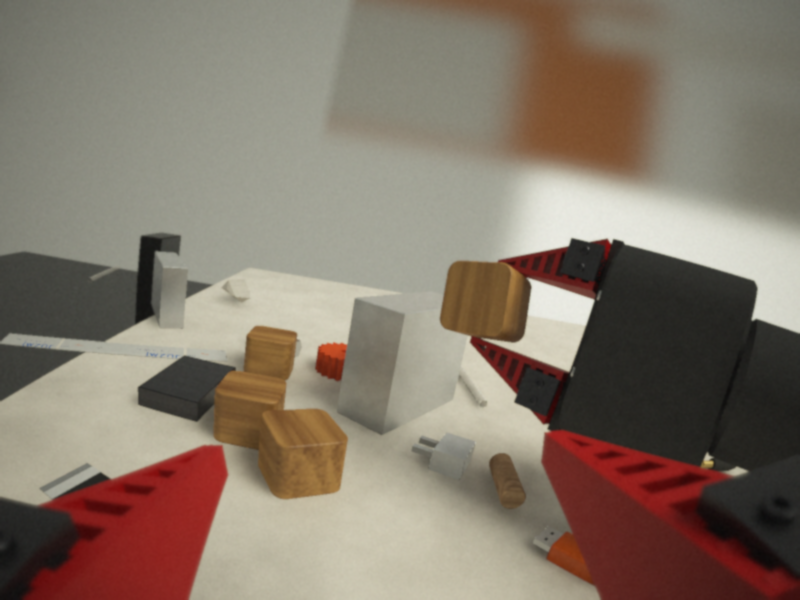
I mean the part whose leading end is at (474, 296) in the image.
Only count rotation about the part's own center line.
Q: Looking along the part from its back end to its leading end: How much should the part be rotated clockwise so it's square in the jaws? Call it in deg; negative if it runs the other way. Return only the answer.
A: -11

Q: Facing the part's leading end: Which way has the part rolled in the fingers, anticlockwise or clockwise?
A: anticlockwise
